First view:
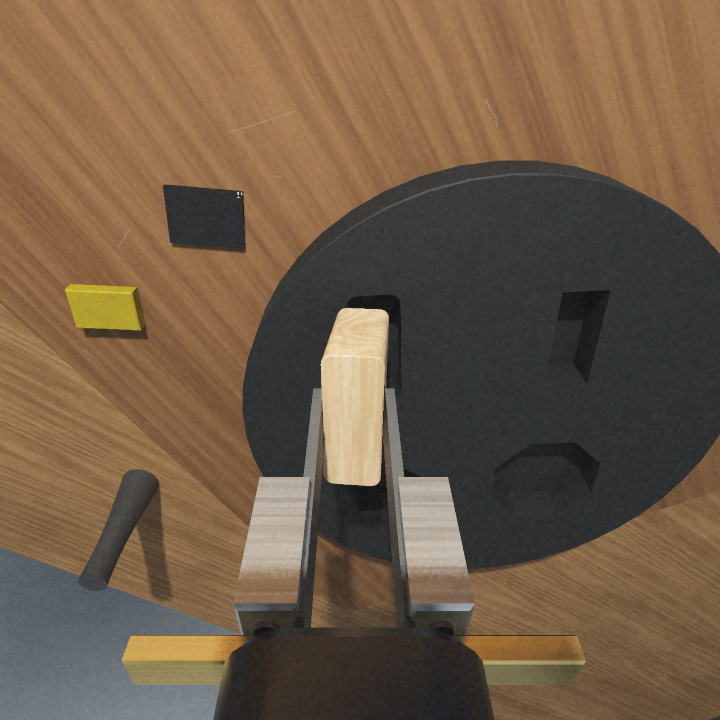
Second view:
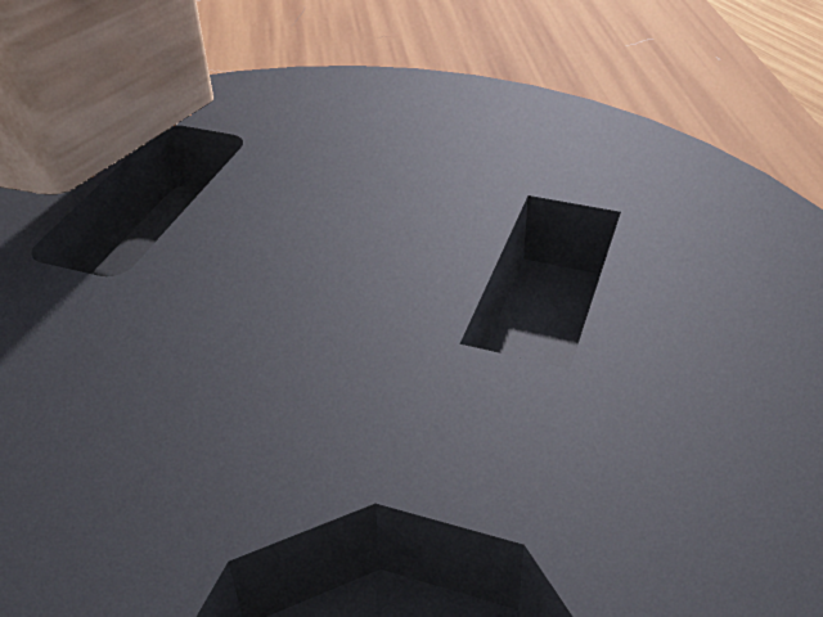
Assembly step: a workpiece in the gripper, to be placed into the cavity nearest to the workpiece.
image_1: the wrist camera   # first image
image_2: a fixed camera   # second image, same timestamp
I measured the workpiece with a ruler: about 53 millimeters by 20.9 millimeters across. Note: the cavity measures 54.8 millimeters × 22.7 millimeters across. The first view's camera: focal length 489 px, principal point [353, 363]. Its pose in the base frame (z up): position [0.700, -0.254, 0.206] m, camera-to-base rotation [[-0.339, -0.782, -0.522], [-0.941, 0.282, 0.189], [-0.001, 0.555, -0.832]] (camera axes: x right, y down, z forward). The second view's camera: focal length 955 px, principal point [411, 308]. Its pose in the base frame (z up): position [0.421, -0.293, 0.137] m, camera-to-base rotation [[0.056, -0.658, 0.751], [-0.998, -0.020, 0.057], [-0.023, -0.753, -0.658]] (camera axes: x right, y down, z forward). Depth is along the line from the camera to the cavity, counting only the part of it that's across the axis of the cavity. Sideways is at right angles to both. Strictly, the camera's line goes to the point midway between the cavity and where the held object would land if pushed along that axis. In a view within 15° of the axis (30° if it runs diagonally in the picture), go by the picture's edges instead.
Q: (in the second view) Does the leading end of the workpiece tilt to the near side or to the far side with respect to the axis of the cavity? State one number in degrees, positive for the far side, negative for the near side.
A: -9

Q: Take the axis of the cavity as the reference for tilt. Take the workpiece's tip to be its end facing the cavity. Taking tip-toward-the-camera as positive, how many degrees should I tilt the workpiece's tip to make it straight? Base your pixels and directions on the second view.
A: -9 degrees

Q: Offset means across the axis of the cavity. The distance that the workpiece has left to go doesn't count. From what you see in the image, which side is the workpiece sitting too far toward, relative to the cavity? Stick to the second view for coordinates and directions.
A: The left

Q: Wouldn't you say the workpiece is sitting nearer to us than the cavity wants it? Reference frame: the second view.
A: No

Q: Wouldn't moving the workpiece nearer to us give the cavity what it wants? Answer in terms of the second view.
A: Yes

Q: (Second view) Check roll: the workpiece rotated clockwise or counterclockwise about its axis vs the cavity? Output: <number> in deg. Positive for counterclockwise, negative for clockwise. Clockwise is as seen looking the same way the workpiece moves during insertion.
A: -3
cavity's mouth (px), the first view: [375, 351]
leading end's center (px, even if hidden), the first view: [362, 367]
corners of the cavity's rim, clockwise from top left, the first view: [345, 296], [400, 293], [401, 398], [353, 401]
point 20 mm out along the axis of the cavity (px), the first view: [377, 377]
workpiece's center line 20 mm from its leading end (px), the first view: [358, 390]
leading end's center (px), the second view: [107, 137]
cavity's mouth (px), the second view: [145, 193]
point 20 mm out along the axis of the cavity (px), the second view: [124, 109]
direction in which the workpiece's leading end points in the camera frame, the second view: [0.06, 0.84, 0.54]
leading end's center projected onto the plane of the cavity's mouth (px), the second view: [121, 187]
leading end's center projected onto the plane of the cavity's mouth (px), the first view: [361, 351]
